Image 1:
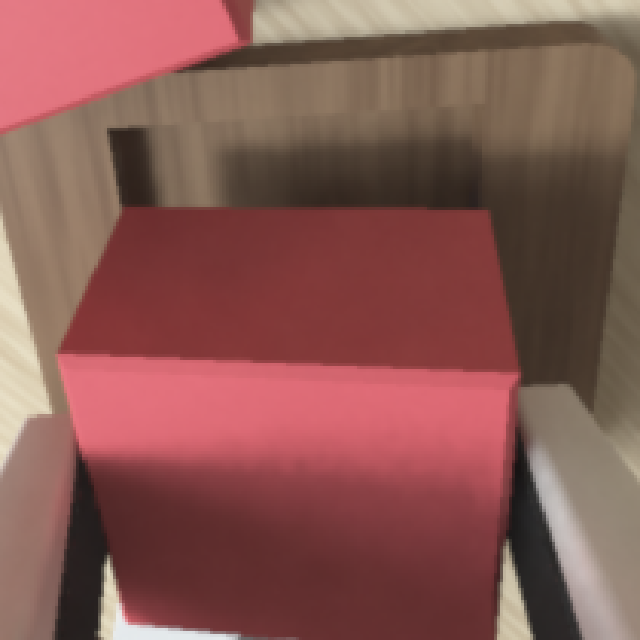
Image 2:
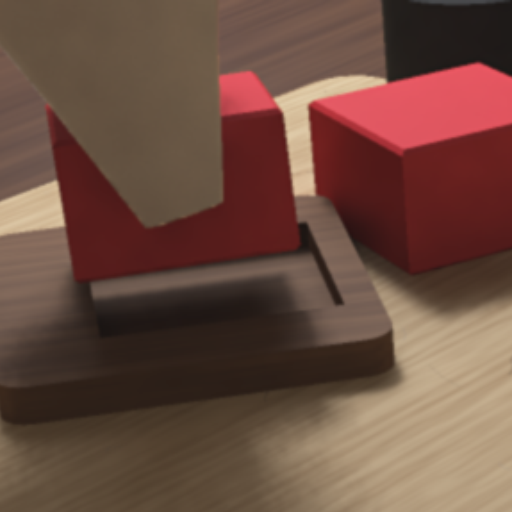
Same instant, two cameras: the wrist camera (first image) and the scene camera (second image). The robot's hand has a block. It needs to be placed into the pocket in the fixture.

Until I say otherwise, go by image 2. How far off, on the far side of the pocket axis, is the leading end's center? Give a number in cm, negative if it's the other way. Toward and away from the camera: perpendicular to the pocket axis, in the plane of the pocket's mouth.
-0.1

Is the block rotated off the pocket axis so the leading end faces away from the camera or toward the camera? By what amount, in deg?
toward, 6°

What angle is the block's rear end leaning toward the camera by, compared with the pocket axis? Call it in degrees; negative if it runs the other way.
-6

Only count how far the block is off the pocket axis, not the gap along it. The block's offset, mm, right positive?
-5 mm

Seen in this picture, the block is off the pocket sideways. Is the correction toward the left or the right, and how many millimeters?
Toward the right, 5 mm

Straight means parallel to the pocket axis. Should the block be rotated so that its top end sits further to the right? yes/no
yes

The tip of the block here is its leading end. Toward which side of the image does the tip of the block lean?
Right
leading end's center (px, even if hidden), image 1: (307, 340)
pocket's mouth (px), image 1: (301, 269)
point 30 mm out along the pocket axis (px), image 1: (312, 456)
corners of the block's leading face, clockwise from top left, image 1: (133, 209), (477, 212), (464, 459), (174, 441)
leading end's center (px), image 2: (178, 240)
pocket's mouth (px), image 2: (209, 276)
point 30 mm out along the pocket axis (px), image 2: (191, 122)
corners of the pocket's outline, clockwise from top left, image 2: (84, 251), (306, 221), (344, 304), (100, 338)
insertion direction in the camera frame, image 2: [0.08, 0.88, 0.46]
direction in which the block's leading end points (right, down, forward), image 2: [0.12, 0.92, 0.36]
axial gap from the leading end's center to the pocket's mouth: 0.8 cm
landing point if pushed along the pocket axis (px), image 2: (183, 280)
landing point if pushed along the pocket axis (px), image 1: (305, 299)
